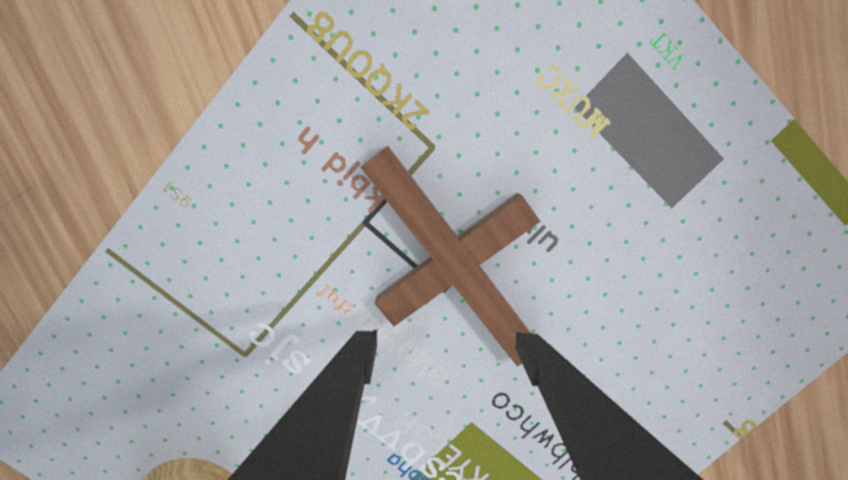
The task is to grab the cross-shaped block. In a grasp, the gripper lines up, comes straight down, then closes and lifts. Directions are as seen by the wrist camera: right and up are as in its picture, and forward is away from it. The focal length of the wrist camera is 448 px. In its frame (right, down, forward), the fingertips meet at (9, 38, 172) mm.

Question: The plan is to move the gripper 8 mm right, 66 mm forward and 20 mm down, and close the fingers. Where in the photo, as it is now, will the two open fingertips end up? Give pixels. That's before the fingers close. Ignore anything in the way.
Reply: (405, 347) and (505, 349)

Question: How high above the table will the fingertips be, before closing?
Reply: 6 mm

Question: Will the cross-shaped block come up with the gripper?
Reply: No

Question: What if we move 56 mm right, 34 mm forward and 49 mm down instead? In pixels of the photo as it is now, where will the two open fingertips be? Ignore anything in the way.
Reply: (507, 427) and (622, 428)

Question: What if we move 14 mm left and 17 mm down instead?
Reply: (341, 381) and (479, 383)
